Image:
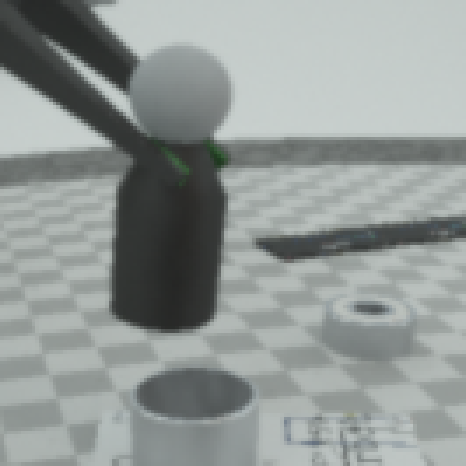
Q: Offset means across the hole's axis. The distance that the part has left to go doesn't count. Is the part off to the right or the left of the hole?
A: It's off to the left.

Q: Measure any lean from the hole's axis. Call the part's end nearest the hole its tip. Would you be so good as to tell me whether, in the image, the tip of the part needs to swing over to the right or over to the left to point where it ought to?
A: It needs to swing 5.2° over to the right.

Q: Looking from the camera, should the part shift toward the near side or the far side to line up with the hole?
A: Near side

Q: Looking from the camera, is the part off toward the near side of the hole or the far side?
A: Far side
